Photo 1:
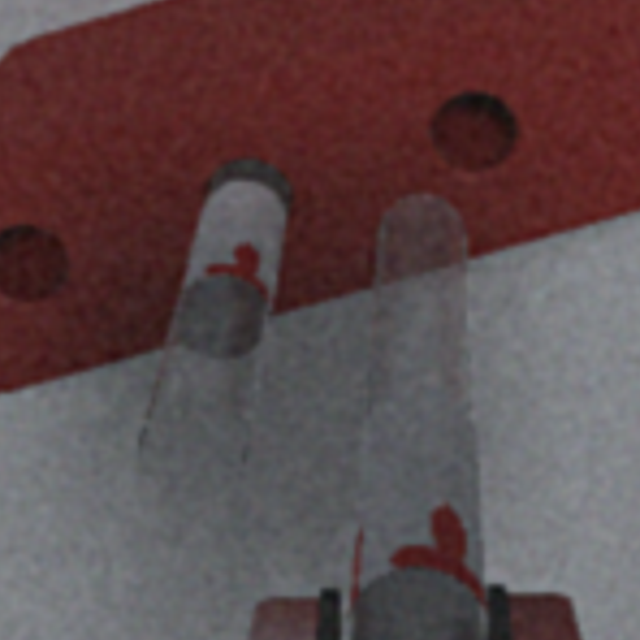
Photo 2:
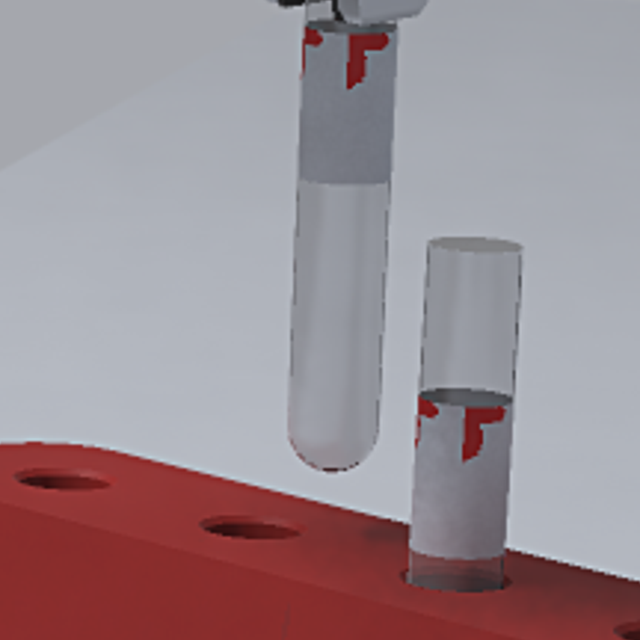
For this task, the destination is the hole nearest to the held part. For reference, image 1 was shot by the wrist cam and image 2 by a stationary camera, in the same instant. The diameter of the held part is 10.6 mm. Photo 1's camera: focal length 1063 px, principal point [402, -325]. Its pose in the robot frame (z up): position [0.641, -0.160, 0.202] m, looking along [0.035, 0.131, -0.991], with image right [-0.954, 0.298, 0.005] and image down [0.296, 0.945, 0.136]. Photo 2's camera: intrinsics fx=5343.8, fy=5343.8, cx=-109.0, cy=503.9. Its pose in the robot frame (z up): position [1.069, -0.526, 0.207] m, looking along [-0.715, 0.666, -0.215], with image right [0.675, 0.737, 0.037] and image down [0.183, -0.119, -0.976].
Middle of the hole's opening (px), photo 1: [474, 135]
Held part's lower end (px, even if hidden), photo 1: [422, 216]
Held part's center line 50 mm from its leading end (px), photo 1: [418, 610]
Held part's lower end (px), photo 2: [331, 470]
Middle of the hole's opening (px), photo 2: [253, 527]
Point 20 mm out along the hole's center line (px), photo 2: [262, 357]
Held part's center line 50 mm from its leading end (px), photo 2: [350, 40]
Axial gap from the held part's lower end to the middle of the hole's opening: 8 mm
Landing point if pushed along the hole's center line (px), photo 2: [327, 536]
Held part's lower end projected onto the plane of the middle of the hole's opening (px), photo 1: [421, 177]

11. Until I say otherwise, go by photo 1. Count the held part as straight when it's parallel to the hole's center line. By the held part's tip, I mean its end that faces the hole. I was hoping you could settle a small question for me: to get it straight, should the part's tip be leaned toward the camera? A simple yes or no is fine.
Yes

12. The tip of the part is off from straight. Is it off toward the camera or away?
away

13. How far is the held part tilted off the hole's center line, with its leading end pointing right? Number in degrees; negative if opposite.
+2

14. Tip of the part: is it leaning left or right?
Right.

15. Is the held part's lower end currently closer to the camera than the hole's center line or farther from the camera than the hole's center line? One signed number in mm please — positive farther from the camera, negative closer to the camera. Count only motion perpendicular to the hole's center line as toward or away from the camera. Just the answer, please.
+5

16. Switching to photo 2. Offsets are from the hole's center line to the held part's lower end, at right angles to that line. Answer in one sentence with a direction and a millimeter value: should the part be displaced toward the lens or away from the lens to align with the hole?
It should be displaced 3 mm away from the lens.
